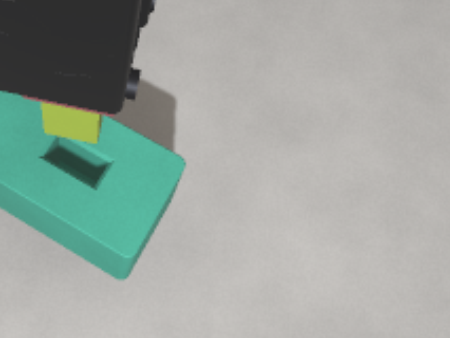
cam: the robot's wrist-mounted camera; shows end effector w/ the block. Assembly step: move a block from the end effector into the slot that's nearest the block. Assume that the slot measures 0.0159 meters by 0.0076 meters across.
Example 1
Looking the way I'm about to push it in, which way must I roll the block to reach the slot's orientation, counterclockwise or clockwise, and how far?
Clockwise, 19°.
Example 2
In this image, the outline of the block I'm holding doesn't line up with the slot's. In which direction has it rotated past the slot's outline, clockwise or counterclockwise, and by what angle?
Counterclockwise, 19°.
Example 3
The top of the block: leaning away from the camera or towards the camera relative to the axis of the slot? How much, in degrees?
0°
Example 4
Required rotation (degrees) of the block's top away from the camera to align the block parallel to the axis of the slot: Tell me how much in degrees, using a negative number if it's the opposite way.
0
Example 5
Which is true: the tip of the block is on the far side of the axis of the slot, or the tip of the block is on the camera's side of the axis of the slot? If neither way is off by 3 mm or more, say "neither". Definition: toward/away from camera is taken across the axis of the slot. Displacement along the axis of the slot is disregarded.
Far side
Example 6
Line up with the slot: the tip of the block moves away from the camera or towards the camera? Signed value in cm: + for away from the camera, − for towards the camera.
-0.65
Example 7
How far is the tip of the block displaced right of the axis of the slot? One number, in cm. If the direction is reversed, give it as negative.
-0.07
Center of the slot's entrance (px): [76, 158]
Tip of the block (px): [73, 128]
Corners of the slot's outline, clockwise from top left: [58, 132], [109, 161], [94, 185], [42, 155]
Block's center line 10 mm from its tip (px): [72, 113]
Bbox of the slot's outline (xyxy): [42, 132, 109, 185]
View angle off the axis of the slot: 20°
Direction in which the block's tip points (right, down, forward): [0.01, 0.44, 0.90]
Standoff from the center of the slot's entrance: 0.46 cm
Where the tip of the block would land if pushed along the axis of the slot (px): [73, 135]
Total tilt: 0°
